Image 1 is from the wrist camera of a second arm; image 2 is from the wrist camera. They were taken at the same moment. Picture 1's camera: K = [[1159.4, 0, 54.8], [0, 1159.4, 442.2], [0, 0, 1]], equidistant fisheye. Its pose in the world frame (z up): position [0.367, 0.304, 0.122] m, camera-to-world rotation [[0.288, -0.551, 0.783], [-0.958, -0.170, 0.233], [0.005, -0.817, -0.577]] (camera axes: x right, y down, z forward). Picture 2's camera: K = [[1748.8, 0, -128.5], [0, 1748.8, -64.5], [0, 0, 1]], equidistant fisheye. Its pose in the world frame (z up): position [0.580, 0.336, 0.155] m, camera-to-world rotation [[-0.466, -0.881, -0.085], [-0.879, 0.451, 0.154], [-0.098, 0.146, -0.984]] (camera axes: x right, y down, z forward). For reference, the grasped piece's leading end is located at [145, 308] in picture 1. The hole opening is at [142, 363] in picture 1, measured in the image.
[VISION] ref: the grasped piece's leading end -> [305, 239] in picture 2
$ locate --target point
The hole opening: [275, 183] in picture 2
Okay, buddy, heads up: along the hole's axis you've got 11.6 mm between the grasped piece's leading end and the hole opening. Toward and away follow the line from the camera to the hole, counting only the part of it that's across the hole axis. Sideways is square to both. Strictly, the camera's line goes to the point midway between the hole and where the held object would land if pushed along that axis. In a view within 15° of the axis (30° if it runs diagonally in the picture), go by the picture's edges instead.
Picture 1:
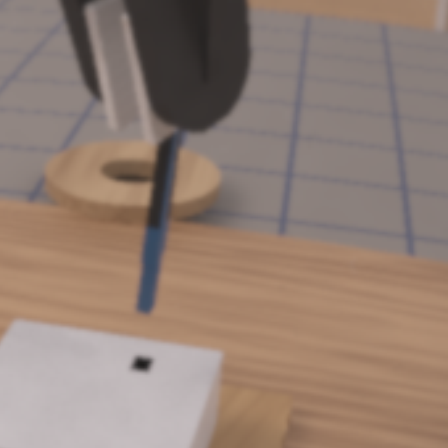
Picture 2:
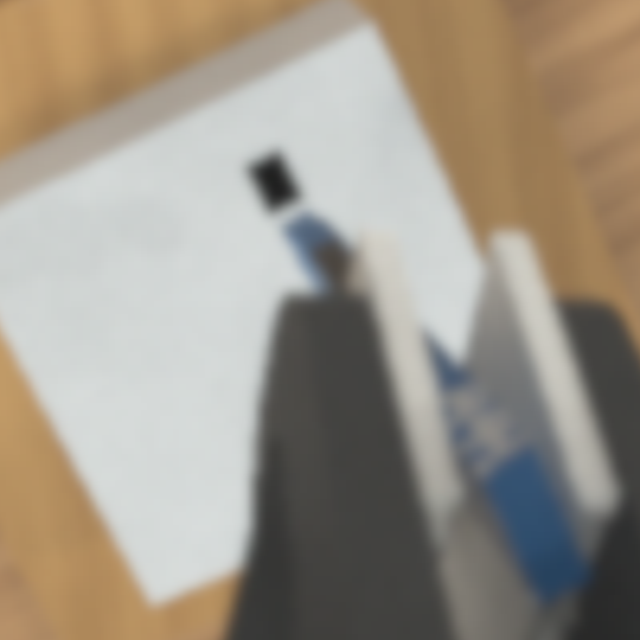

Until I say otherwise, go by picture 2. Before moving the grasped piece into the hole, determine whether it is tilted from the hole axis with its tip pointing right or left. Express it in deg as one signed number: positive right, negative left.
-4

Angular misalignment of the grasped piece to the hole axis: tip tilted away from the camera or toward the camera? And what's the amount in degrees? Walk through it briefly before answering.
Tip at [305, 239]
50 mm back along its center line: [479, 455]
If it were straight, that would be at [442, 556]
The difference has a component of 73.3 px toward the camera
At about 17.36 px/mm, that's 73.3 / 17.36 = 4.2 mm
Its back end leans asin(4.2 / 50) = 5° that way, so its tip points away from the camera
=> 5° away

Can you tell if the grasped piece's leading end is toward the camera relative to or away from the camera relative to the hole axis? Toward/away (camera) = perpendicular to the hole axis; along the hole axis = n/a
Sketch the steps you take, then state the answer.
Picture 2: tip at [305, 239], hole at [275, 183]
Picture 1: tip at [145, 308], hole at [142, 363]
Let g be the gap along the axis, d the offset away from picture 2's camera, and s the offset to the right in picture 2
s ≈ 0.4 mm
In picture 2 it looks 4.9 mm out along the axis: 0.31 g + 0.95 d = 4.9
In picture 1 it looks 9.2 mm out along the axis: 0.86 g - 0.5 d - 0.12 s = 9.2
Solving: g = 11.6 mm, d = 1.4 mm
=> Away
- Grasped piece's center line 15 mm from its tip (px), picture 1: [157, 224]
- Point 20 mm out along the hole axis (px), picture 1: [147, 259]
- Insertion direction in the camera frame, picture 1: [0.00, 0.82, 0.58]
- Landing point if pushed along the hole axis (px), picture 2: [285, 195]
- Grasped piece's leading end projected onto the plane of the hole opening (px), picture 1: [142, 368]

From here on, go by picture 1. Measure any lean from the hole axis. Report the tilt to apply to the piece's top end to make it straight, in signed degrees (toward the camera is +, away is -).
+4°

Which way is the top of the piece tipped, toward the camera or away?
away
